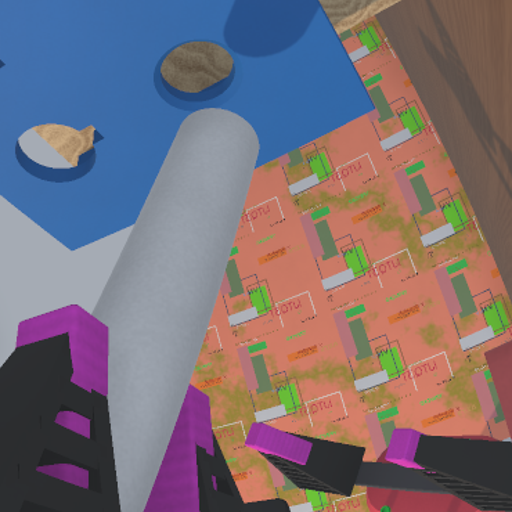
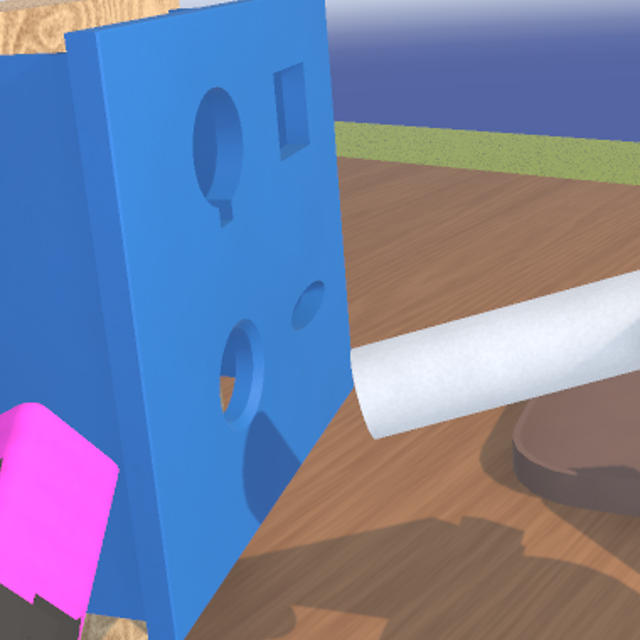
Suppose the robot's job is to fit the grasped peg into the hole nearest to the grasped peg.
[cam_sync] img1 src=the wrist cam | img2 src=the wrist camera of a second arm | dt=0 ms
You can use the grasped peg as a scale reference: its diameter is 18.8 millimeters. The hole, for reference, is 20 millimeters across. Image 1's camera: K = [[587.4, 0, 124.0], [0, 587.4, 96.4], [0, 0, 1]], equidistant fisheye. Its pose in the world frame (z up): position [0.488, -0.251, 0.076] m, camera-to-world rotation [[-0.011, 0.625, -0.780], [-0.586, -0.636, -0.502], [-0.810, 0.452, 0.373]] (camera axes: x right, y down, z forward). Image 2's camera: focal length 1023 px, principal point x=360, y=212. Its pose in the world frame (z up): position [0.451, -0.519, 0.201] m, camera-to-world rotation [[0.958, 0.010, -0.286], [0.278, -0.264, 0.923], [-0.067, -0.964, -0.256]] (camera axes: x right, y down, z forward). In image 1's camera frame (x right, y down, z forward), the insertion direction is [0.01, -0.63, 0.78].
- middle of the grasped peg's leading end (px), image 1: x=218, y=142
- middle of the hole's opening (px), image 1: x=198, y=77
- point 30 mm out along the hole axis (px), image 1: x=210, y=157
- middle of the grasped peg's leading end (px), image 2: x=364, y=393
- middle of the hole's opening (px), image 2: x=243, y=375
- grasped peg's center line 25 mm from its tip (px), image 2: x=482, y=361
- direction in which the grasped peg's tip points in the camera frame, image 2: [-0.96, 0.28, 0.11]
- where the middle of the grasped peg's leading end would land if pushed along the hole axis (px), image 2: x=243, y=386
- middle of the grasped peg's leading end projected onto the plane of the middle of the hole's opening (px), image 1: x=206, y=72
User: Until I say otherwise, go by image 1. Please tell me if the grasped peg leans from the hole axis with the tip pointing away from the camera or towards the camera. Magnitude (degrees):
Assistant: 8° away
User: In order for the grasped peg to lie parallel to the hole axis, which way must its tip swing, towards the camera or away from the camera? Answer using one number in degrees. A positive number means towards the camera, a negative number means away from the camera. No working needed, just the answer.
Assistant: 8
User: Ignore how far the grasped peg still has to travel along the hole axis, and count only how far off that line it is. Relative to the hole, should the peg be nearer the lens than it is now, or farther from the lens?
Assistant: Farther
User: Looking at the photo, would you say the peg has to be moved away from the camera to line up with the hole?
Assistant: Yes
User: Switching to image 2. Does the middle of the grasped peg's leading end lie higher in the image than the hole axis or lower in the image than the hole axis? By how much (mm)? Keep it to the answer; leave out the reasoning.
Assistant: 2.3 mm lower
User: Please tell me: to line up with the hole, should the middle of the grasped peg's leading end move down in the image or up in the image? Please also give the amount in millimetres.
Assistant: 2.3 mm up
